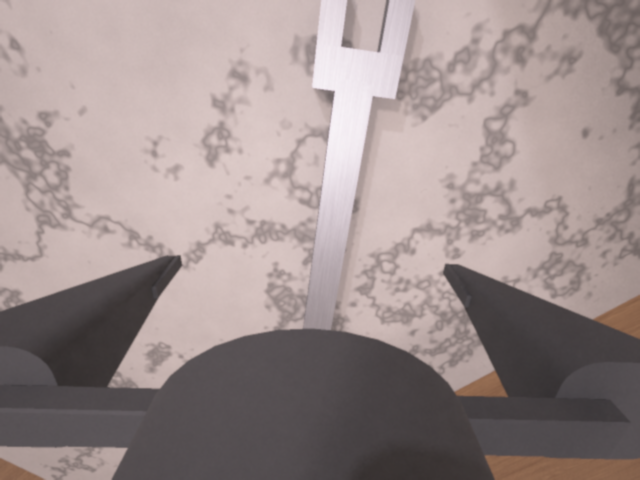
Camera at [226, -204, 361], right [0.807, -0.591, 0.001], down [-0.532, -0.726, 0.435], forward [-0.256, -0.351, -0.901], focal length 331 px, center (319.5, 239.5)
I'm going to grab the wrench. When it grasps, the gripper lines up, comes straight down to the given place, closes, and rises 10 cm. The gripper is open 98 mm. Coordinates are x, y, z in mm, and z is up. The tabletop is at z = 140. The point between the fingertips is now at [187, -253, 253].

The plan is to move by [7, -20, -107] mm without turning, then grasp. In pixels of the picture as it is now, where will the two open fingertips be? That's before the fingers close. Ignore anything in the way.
[269, 197] and [413, 202]

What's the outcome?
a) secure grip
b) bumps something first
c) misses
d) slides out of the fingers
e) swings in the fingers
a
